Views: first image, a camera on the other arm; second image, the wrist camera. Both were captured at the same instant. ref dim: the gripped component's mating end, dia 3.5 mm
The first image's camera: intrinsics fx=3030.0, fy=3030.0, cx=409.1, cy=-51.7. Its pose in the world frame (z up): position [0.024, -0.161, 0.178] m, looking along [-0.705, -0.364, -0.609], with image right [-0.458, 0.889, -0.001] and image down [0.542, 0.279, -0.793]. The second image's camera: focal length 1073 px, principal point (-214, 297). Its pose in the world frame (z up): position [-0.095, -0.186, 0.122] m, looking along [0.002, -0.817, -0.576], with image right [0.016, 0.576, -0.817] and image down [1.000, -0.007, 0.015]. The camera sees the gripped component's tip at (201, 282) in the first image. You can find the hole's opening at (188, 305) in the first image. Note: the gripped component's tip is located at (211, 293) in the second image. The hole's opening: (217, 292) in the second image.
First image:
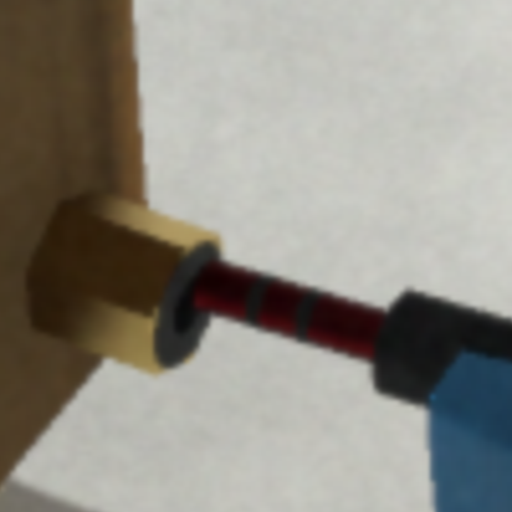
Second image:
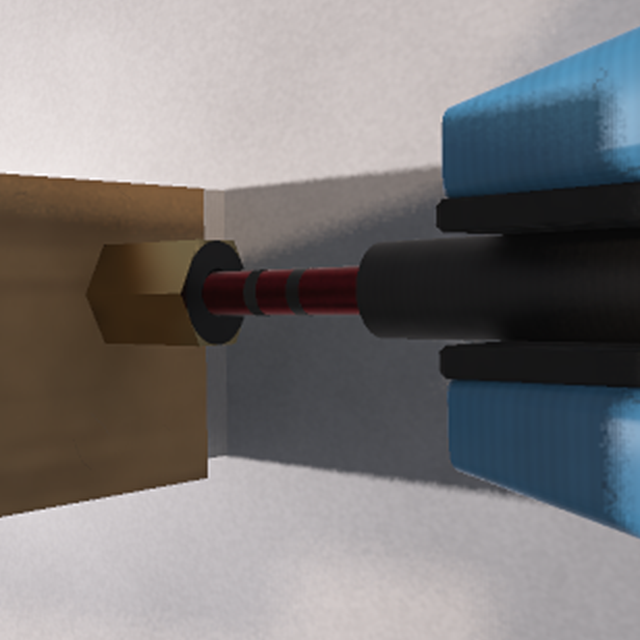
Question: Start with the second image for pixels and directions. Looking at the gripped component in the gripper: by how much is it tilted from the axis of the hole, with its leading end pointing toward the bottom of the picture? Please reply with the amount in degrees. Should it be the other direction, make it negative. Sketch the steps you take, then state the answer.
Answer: Leading end at (211, 293)
20 mm back along its center line: (476, 288)
If it were straight, that would be at (487, 290)
The difference has a component of 2.3 px toward the top of the picture
At about 15.37 px/mm, that's 2.3 / 15.37 = 0.1 mm
Its tail end leans asin(0.1 / 20) = 0° that way
Answer: 0
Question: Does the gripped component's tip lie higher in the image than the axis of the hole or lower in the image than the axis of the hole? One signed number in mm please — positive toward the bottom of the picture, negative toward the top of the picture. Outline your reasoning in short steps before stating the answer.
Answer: Leading end at (211, 293), hole at (217, 292)
Gap along the axis ≈ 1.1 mm
Pushed straight in, it lands at (199, 293)
Its miss has a component of 0.9 px toward the bottom of the picture
Scale that way ≈ 12.16 px/mm
Offset = 0.9 / 12.16 = 0.1 mm
Answer: 0.1
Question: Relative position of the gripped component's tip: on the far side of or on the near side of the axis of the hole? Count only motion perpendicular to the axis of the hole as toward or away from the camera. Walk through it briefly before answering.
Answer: The second image: leading end at (211, 293), hole at (217, 292)
The first image: leading end at (201, 282), hole at (188, 305)
Let g be the gap along the axis, d the offset away from the second image's camera, and s the offset downward in the second image
s ≈ 0.1 mm
In the second image it looks -0.4 mm out along the axis: 0.84 g + 0.54 d = -0.4
In the first image it looks -1.6 mm across the axis (down is positive): 0.66 d + 0.75 s = -1.6
Solving: g = 1.2 mm, d = -2.5 mm
Answer: Near side
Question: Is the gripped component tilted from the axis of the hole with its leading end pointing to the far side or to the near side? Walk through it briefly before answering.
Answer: If it were straight, the gripped component would be seen about 57° from end-on
It's seen about 53° from end-on
Its tail end leans 57 - 53 = 4° to the near side, so its leading end points to the far side
Answer: Far side
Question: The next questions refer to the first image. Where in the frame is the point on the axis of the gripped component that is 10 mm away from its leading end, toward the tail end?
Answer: (339, 324)
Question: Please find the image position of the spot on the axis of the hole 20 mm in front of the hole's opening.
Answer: (467, 409)
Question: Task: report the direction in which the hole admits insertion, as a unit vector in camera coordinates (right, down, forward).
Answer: [-0.89, -0.28, 0.36]
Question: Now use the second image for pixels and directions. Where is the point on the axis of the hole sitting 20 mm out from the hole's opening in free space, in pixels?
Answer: (485, 289)
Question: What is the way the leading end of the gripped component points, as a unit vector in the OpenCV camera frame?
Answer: [-0.52, 0.01, 0.86]
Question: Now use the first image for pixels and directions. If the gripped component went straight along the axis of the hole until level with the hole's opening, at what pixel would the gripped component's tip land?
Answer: (186, 277)
